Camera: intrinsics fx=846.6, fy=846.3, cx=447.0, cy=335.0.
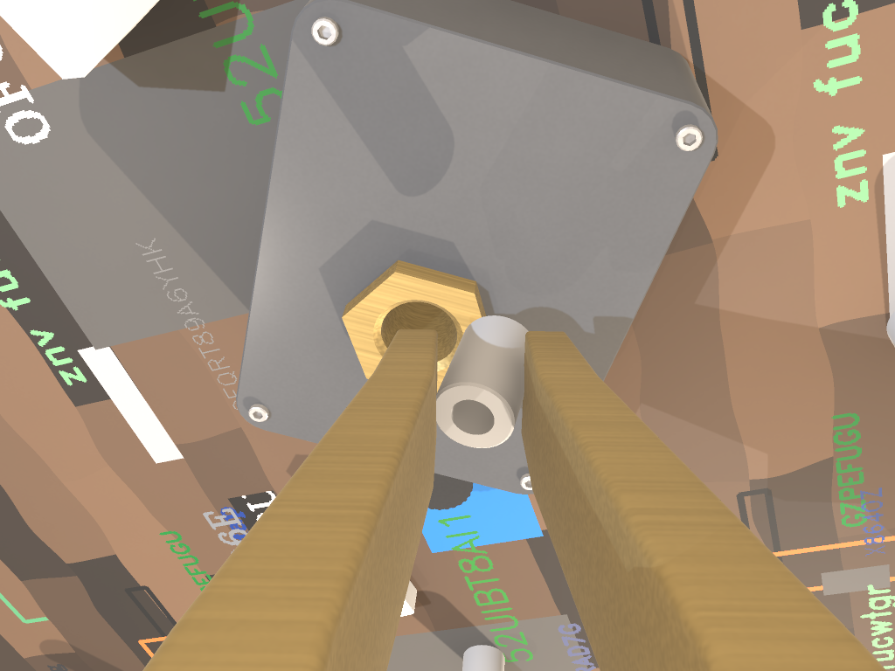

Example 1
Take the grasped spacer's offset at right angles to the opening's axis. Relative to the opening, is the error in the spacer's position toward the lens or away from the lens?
Toward the lens
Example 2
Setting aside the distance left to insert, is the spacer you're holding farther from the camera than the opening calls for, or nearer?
Nearer
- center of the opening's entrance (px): (418, 337)
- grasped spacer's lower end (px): (499, 347)
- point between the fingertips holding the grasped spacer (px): (480, 384)
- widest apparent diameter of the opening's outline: 77 px
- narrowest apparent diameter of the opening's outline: 62 px
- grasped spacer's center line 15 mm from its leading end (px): (479, 399)
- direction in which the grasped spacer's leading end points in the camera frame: [0.26, -0.56, 0.79]
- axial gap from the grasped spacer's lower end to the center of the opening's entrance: 10.4 mm
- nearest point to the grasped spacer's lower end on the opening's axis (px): (411, 370)
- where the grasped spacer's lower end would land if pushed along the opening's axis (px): (501, 315)
